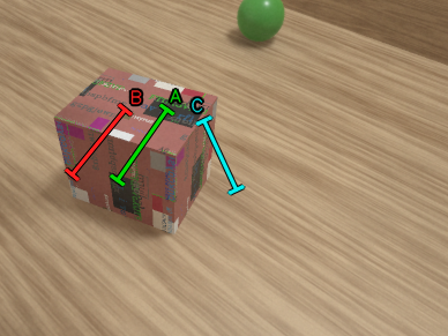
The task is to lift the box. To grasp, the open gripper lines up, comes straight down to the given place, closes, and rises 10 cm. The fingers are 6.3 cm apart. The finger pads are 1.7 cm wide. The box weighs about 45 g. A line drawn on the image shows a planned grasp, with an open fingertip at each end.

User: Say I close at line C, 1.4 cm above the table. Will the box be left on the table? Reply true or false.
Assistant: true
